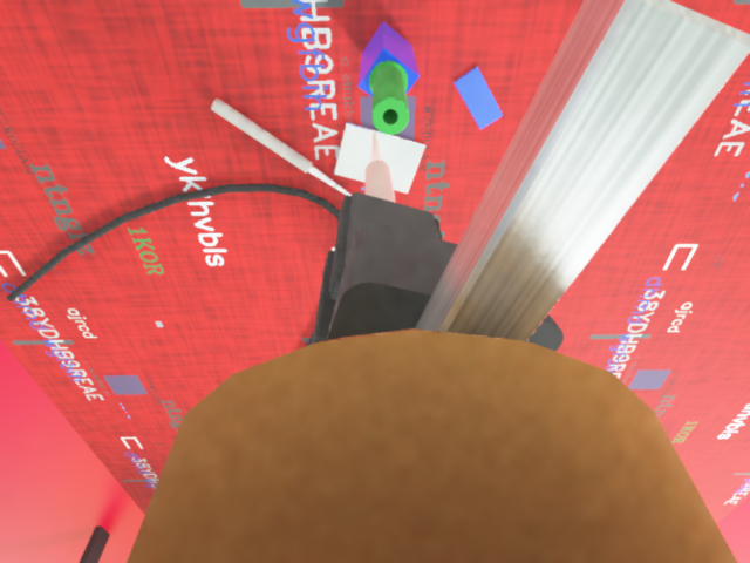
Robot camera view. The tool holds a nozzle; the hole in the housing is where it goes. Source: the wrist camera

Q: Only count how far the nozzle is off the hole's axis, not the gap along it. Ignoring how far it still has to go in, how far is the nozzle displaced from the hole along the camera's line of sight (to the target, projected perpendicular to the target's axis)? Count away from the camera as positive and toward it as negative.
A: +6.7 mm

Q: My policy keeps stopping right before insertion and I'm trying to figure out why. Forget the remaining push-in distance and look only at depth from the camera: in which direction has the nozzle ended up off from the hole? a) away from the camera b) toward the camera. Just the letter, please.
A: a

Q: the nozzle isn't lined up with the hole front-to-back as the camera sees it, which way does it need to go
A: forward, toward the camera

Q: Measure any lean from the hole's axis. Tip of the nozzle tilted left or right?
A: Left

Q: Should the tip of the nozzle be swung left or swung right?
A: It should be swung right.

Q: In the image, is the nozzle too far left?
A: Yes

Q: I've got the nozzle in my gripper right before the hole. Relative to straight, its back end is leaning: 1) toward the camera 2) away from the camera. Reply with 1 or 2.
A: 1
